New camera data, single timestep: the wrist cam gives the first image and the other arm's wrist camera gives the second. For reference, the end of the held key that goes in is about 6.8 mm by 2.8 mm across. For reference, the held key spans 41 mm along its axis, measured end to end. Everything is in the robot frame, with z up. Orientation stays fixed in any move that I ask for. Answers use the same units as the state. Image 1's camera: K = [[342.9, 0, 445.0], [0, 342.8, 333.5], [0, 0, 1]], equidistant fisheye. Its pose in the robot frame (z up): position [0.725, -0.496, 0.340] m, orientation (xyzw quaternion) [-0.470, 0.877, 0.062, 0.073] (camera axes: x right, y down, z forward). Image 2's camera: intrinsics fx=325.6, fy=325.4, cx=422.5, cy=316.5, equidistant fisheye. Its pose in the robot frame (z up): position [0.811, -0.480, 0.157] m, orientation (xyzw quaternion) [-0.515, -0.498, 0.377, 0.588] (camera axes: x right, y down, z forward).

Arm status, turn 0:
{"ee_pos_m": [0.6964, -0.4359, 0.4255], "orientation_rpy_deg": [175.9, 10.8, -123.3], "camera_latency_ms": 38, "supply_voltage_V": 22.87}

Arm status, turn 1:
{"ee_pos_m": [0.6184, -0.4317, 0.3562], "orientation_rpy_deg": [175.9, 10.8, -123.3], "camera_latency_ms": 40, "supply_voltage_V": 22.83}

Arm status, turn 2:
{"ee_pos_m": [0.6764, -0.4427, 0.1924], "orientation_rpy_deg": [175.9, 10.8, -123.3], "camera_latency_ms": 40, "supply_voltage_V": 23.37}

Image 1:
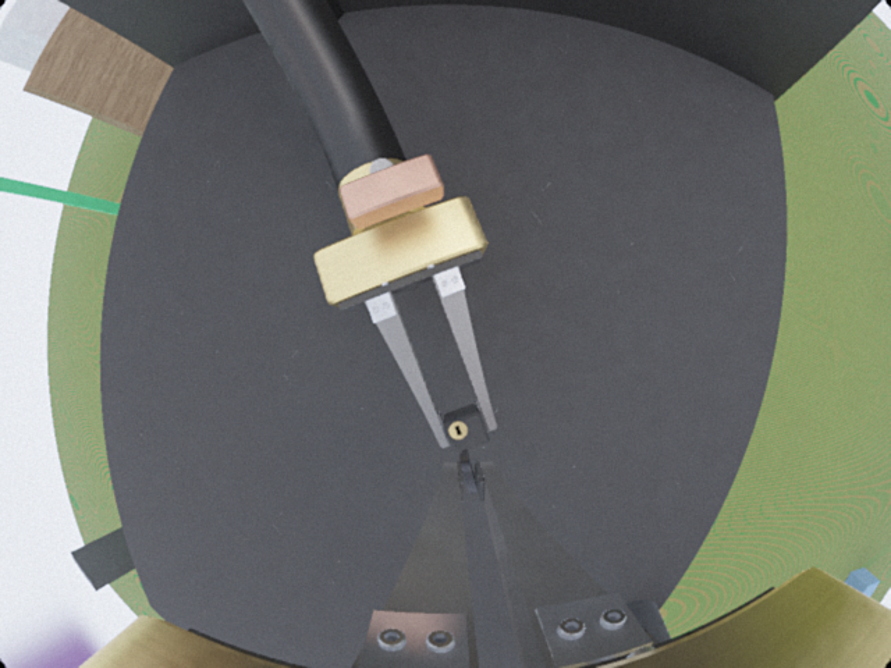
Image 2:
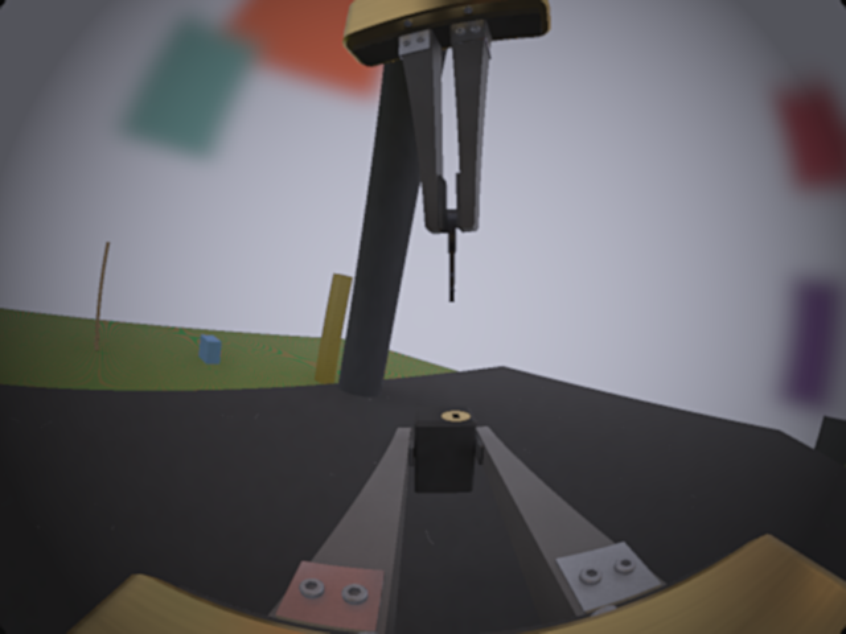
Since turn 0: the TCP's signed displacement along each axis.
[-0.0200, -0.0068, -0.2331]

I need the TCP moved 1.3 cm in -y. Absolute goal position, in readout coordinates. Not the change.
[0.6764, -0.4557, 0.1924]

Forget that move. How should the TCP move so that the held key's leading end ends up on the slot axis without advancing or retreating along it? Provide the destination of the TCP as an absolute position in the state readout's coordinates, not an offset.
[0.6776, -0.4406, 0.1929]
